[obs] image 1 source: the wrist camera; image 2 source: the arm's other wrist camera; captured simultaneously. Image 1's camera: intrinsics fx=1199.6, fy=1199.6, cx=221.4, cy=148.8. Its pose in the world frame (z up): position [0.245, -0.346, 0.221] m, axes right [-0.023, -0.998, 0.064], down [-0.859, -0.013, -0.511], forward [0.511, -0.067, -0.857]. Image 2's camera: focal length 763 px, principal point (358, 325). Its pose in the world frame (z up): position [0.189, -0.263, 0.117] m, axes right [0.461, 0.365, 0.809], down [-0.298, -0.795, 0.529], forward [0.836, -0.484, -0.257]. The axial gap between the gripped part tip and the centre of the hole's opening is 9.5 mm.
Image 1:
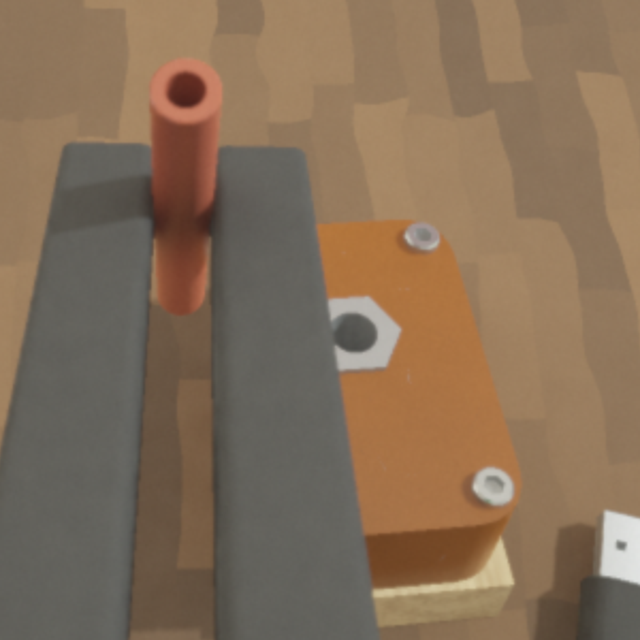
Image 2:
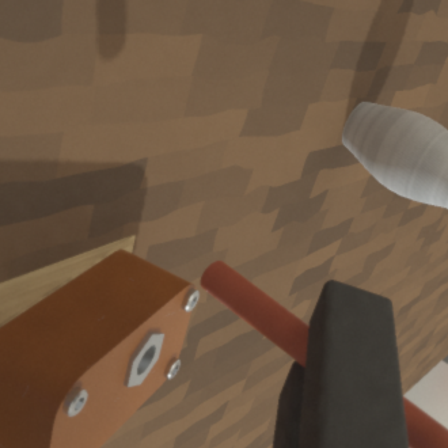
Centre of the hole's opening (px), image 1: (353, 332)
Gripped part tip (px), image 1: (180, 292)
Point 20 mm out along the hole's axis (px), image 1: (368, 261)
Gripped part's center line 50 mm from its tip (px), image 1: (183, 181)
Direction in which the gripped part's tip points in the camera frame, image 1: [-0.04, 0.39, 0.92]
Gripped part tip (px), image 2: (213, 275)
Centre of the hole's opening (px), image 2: (146, 360)
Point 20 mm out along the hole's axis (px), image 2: (215, 395)
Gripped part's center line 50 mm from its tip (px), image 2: (374, 397)
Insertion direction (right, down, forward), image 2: [-0.89, -0.44, 0.08]
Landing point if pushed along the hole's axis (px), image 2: (178, 257)
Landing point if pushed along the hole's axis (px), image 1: (179, 325)
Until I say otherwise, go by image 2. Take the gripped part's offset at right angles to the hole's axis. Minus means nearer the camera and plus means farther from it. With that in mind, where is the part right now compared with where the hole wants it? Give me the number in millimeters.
-15.6 mm
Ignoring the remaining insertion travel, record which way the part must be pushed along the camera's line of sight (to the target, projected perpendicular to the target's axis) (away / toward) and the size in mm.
Away, 15.6 mm
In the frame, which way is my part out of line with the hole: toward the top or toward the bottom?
top
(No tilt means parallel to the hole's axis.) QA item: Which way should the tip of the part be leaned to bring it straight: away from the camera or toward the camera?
The tip should be leaned 17° toward the camera.
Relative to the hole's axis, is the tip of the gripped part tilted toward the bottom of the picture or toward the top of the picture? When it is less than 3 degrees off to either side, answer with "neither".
Up
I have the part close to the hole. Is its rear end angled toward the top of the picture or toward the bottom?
Bottom
